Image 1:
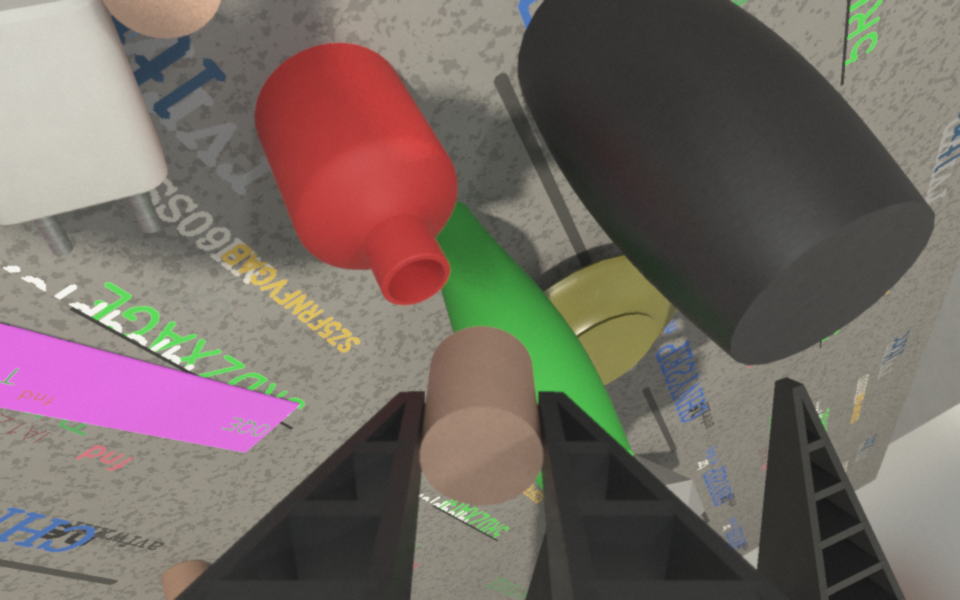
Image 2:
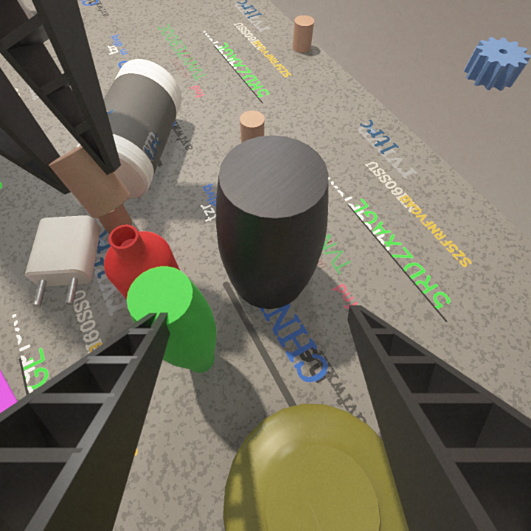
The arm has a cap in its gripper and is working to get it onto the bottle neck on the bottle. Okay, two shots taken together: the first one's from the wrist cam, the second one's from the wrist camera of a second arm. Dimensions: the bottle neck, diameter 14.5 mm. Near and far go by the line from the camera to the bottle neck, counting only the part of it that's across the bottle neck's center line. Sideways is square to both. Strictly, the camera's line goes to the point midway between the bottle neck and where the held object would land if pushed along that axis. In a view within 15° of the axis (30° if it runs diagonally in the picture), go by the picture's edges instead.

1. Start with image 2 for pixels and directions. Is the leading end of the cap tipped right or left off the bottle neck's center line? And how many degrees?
6° right
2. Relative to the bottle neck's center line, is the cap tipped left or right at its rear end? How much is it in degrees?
6° left
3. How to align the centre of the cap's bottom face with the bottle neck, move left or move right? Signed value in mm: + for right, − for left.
-2.7
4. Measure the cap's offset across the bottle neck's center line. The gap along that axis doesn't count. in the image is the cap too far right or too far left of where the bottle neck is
too far right
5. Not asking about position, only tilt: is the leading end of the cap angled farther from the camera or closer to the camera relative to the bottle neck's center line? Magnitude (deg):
34° closer
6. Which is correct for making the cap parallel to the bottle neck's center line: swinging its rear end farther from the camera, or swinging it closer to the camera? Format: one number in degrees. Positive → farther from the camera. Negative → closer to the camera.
-34
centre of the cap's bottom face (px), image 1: [481, 370]
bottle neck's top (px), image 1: [416, 281]
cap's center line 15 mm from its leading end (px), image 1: [481, 419]
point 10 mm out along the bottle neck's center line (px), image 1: [435, 318]
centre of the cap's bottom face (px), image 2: [111, 205]
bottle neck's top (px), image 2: [123, 236]
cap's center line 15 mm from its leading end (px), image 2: [87, 174]
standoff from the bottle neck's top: 24.1 mm
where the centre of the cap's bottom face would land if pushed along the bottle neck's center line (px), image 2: [130, 236]
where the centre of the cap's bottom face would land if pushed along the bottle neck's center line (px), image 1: [432, 276]
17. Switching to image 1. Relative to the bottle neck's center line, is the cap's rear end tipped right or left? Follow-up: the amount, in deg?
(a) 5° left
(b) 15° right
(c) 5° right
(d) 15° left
d
